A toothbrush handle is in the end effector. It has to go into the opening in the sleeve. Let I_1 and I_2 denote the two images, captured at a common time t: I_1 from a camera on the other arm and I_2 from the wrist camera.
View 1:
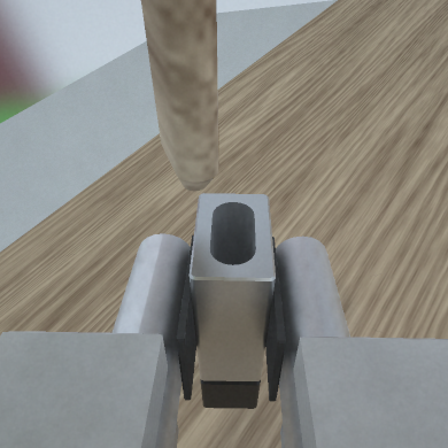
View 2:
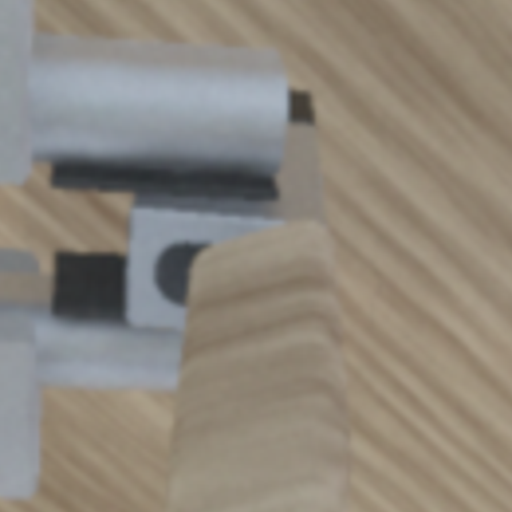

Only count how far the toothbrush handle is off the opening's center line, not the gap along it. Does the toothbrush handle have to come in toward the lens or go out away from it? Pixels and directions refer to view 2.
out

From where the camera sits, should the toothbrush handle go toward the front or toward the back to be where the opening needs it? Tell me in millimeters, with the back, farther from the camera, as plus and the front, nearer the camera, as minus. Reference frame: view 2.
+7.2 mm

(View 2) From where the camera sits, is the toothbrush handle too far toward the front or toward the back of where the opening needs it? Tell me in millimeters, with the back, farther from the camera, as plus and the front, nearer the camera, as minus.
-7.2 mm

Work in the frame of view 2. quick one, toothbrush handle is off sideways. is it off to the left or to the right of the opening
to the right

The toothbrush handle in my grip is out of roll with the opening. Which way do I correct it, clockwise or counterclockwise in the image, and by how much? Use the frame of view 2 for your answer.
Clockwise, by 22°.

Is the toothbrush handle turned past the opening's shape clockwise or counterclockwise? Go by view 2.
counterclockwise

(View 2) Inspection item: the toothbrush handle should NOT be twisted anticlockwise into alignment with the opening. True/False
True
